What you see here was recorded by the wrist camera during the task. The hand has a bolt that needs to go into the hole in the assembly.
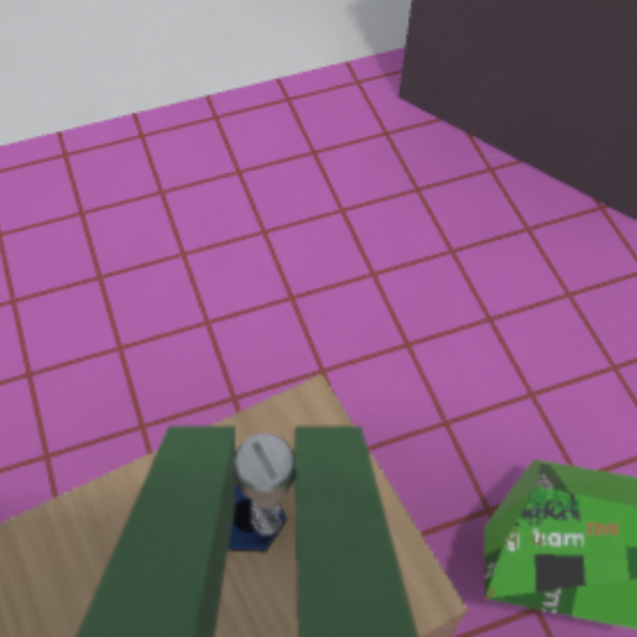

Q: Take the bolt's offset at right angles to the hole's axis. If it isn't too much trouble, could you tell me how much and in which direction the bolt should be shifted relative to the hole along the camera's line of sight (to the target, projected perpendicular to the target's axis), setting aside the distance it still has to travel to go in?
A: 2 mm away from the camera
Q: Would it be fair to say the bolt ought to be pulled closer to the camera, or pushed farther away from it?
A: pushed
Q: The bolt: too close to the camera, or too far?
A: Too close
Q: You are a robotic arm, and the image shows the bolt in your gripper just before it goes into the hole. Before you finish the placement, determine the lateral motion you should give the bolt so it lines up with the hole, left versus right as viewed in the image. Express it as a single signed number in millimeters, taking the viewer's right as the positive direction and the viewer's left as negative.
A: -3 mm
